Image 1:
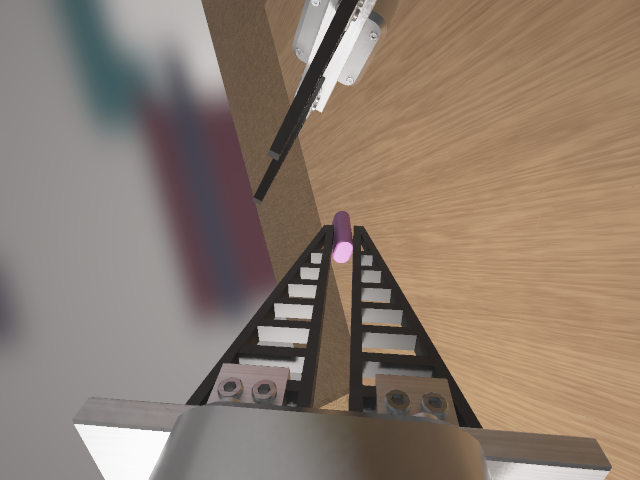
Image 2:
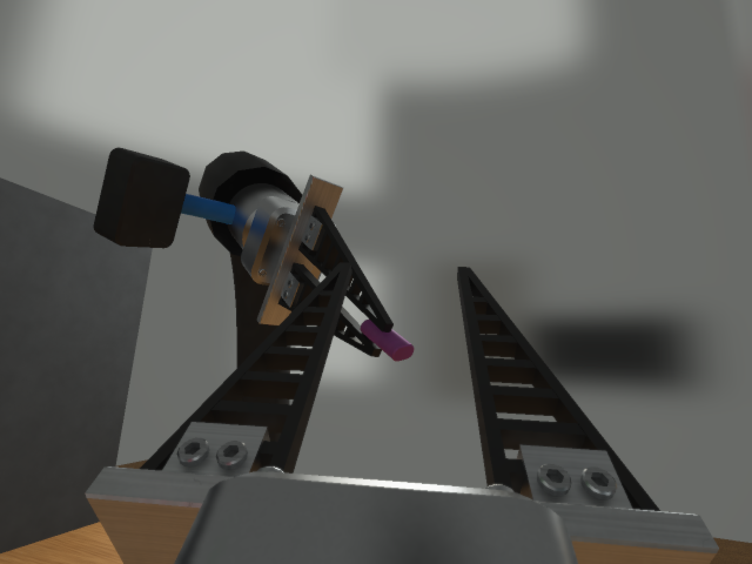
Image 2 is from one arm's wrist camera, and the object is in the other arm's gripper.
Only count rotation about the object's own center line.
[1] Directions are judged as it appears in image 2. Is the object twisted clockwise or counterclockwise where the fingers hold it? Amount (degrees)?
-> 18° counterclockwise

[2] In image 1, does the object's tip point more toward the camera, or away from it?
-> away

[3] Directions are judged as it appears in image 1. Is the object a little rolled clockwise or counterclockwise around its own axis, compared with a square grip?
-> clockwise

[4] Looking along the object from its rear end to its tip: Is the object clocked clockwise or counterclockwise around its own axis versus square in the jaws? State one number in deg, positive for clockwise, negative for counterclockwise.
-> 18
